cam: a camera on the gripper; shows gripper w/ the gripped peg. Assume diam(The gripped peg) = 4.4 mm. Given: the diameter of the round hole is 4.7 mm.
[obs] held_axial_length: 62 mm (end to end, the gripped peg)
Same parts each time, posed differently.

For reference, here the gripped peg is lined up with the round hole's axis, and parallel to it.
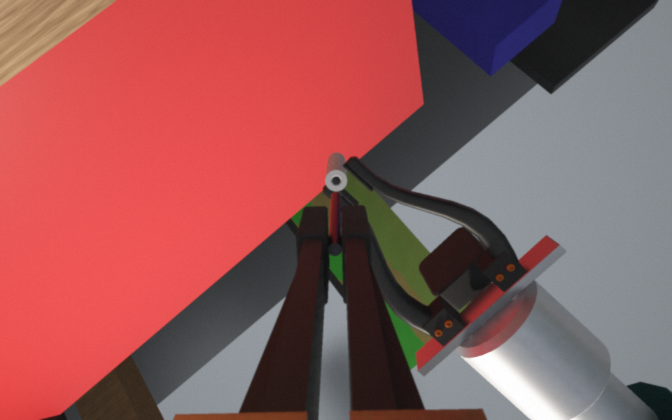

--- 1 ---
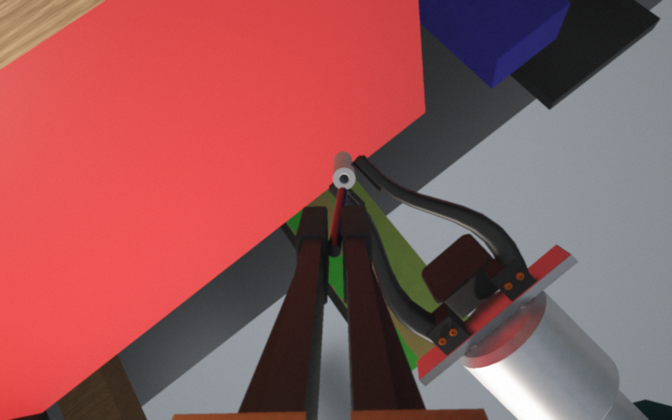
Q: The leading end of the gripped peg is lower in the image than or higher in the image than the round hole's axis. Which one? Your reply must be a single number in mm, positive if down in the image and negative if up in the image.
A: 1
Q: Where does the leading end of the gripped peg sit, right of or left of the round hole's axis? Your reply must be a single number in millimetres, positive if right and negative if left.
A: -1
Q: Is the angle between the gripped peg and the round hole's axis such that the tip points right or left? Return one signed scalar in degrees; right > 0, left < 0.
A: 3
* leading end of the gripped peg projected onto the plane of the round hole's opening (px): [342, 180]

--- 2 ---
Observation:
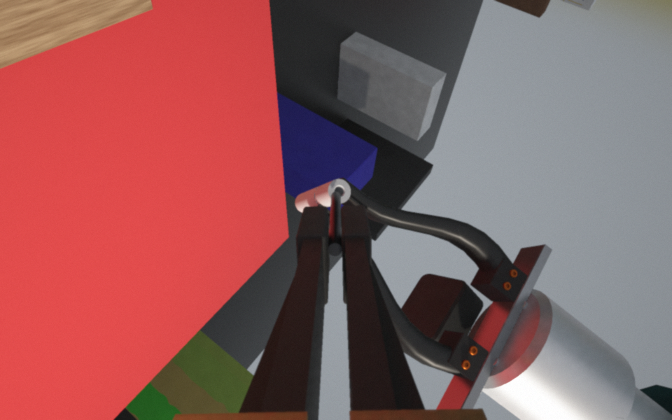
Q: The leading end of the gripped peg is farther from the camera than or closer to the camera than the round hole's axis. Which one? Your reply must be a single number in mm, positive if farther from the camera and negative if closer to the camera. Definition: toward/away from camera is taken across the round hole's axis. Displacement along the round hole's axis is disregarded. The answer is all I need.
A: -4
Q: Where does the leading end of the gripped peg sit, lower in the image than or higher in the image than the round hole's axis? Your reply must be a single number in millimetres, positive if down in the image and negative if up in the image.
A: 2
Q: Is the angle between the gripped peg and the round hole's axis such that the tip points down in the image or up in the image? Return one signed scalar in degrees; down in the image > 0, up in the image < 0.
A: -15
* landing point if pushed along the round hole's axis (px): [333, 196]

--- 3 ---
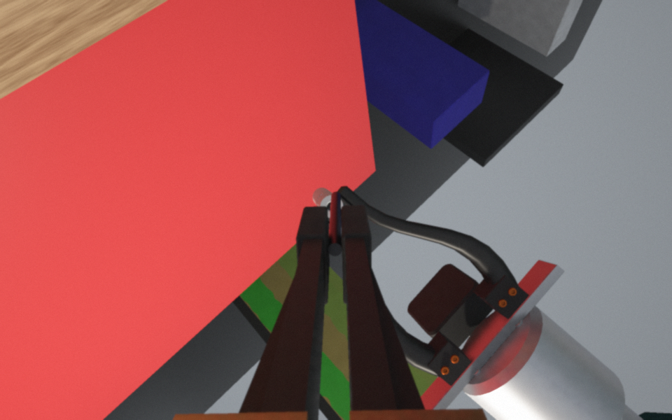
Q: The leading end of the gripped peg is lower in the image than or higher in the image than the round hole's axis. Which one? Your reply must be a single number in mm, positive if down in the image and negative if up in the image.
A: -7
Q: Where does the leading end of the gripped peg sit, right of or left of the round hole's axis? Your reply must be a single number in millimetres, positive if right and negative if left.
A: 0
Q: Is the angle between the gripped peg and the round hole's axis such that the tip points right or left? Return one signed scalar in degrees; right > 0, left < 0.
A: 7
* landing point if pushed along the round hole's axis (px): [331, 193]

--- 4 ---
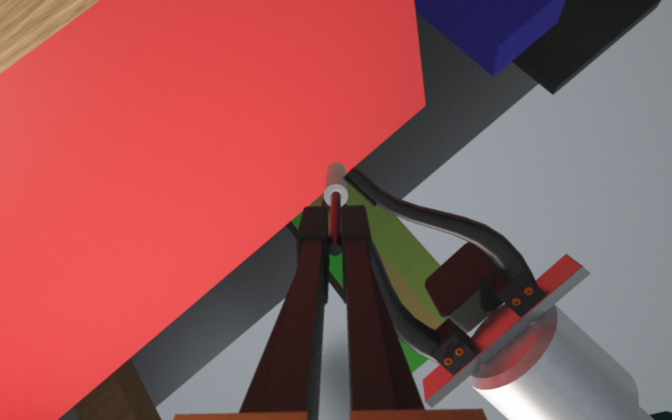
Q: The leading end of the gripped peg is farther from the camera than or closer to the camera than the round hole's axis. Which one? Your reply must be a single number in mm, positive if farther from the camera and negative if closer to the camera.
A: -2
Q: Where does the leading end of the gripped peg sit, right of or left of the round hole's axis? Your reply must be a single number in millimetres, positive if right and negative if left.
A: 0
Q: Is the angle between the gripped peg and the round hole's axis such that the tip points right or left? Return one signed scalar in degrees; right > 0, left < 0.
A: 0
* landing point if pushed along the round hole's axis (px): [335, 192]
